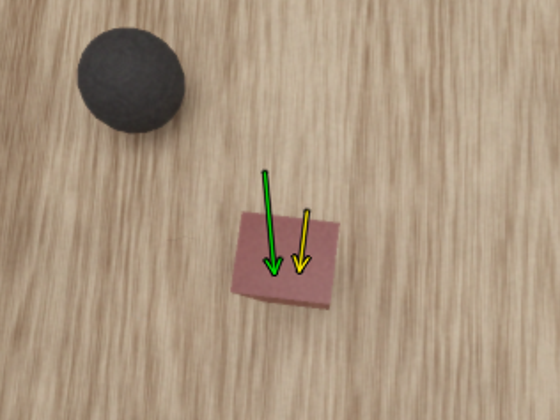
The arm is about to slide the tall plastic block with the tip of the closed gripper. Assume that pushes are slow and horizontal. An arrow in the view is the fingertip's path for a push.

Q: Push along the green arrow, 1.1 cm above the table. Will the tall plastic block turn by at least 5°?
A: Yes.
